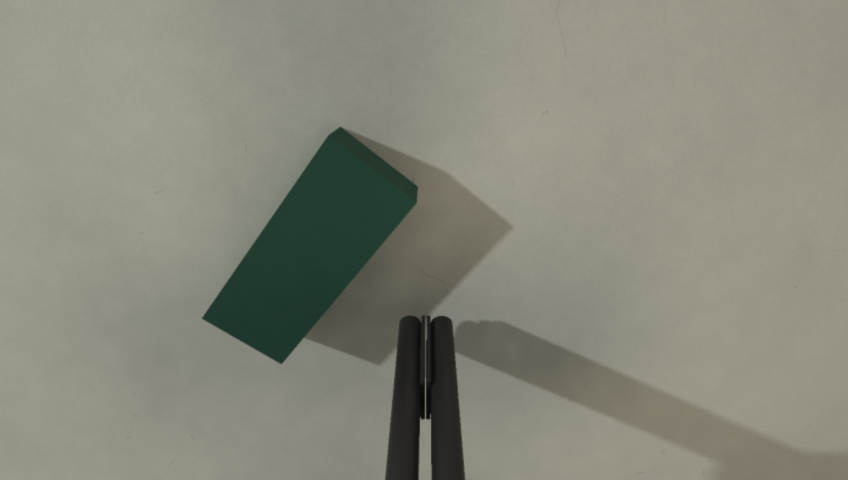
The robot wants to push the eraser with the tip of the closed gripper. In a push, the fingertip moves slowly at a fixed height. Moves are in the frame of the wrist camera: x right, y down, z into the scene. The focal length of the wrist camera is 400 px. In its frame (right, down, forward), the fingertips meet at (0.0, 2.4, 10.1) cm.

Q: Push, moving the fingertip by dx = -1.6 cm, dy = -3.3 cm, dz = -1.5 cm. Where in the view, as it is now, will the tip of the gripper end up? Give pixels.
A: (349, 193)

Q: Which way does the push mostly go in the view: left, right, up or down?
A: up

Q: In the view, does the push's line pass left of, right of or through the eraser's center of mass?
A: Right of it

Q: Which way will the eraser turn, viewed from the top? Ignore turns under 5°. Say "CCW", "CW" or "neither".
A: CCW

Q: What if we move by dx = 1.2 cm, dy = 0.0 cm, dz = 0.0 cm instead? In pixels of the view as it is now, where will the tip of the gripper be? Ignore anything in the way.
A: (472, 333)
